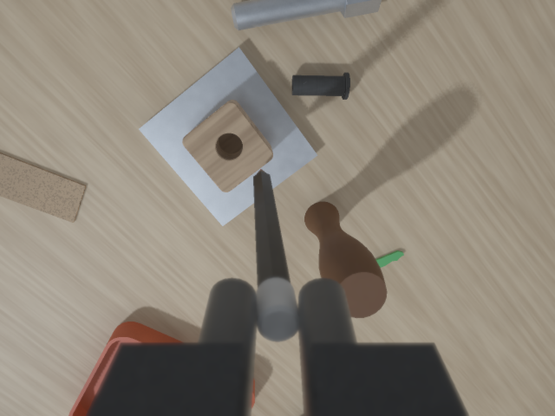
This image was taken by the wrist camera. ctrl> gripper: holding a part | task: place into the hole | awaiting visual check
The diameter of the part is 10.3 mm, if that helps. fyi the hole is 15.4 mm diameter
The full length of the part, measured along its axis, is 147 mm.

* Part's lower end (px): [260, 169]
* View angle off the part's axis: 14 deg
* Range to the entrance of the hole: 23.7 cm
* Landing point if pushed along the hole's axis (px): [260, 168]
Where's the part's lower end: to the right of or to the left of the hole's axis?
Right
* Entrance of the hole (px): [229, 146]
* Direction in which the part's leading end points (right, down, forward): [-0.07, -0.34, 0.94]
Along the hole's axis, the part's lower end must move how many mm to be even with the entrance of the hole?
Can't tell exactly when looking along the axis: roughly 0 to 12 mm. A look from the side would settle it.
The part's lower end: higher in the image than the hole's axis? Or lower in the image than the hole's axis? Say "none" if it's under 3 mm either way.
Lower
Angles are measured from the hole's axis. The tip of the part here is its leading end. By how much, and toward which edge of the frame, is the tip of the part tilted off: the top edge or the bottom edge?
2° toward the top edge
